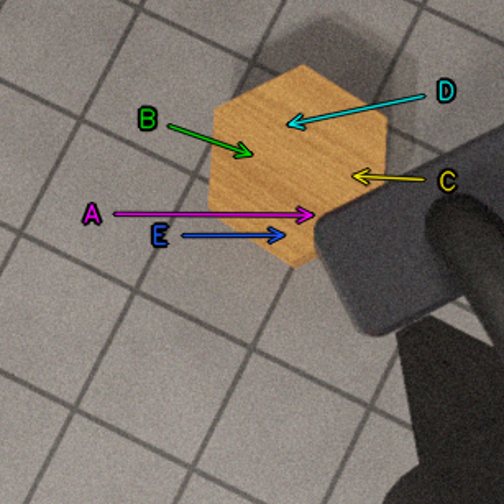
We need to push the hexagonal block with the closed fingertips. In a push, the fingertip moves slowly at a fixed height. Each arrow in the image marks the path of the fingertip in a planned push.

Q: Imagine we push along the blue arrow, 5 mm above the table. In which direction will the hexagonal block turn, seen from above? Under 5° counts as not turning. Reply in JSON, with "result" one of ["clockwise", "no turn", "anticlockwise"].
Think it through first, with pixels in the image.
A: The push goes from (183, 235) to (282, 235).
In the image, it goes mostly right.
The center of mass is at (298, 170). Projected to the push's height, it's at (299, 175).
The push's line passes below the center of mass.
Pushing right, below the center of mass, turns it counterclockwise.
Answer: {"result": "anticlockwise"}
